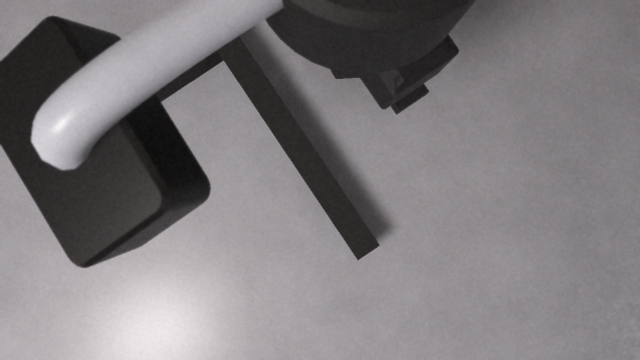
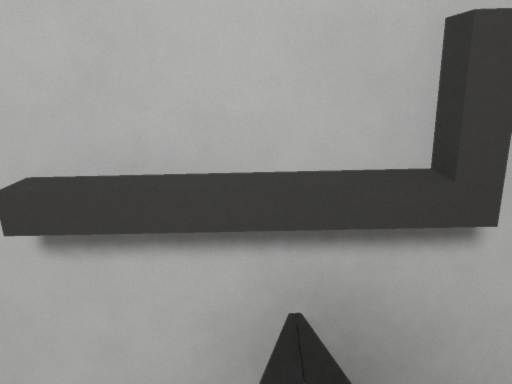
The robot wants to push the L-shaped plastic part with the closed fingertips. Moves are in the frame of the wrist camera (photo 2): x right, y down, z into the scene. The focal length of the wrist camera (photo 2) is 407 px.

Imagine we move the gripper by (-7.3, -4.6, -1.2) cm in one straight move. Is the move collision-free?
No.

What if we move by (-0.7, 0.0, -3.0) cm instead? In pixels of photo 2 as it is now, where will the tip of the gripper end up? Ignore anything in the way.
(282, 347)
